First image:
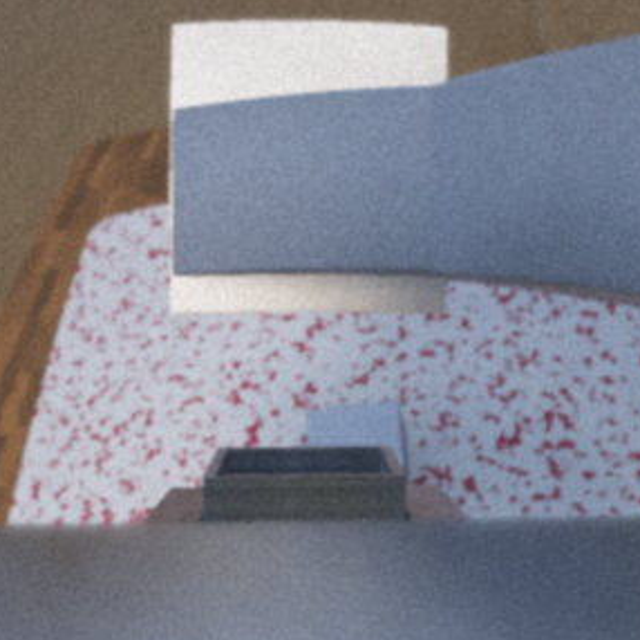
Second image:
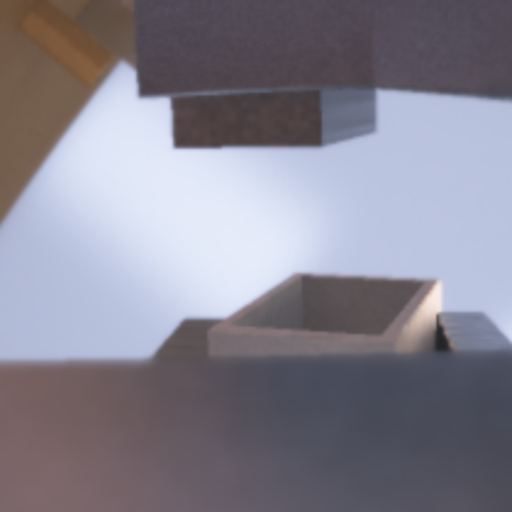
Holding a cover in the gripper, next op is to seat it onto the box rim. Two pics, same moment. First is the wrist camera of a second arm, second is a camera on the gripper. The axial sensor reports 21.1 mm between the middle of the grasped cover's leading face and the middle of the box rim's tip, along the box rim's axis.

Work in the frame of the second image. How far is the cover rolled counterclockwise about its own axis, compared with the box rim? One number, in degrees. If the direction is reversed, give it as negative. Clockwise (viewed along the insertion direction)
1
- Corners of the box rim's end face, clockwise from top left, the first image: (217,447), (390,445), (406,475), (202,477)
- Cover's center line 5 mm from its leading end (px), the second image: (337,337)
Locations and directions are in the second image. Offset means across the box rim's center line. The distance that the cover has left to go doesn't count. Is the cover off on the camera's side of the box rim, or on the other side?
the camera's side
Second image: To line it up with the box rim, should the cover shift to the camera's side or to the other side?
the other side
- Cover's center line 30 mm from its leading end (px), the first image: (307,79)
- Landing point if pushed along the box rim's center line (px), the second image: (332,139)
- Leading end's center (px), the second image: (336,301)
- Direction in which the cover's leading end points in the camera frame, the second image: [-0.01, -0.96, -0.27]
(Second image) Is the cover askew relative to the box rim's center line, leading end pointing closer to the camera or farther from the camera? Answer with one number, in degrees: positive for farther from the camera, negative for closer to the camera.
1
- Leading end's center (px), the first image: (306,309)
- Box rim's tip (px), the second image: (283,139)
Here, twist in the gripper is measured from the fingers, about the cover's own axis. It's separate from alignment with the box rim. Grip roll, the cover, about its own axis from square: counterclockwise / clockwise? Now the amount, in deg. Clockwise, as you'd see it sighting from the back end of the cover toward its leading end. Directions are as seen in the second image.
Counterclockwise, 17 degrees
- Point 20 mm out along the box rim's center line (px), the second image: (288,289)
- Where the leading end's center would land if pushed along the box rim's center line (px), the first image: (308,471)
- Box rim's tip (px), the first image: (304,460)
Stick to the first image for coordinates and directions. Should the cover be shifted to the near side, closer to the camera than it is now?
No
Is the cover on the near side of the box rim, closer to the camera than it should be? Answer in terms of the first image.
Yes
